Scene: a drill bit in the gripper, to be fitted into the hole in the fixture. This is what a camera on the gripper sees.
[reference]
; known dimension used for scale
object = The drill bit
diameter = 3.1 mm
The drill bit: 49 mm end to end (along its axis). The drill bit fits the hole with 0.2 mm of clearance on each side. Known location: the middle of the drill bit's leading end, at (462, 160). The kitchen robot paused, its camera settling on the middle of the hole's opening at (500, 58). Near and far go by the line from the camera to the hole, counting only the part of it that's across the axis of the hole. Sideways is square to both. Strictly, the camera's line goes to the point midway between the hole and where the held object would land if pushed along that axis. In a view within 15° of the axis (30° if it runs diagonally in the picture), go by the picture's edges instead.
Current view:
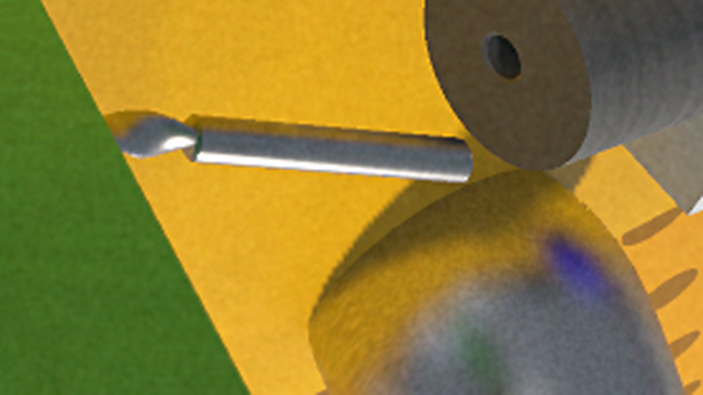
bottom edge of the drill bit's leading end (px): (466, 182)
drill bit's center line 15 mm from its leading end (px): (280, 145)
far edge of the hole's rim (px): (487, 63)
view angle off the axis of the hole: 50 degrees
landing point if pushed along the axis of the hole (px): (545, 131)
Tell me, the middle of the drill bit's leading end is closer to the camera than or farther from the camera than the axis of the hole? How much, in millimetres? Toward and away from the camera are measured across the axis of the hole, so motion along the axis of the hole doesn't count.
1.3 mm closer
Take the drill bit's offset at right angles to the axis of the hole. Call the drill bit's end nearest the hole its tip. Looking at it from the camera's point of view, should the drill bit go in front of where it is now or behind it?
behind
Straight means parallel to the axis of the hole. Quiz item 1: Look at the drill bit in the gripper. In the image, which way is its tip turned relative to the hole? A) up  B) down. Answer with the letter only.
B
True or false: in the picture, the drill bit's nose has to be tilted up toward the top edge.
True
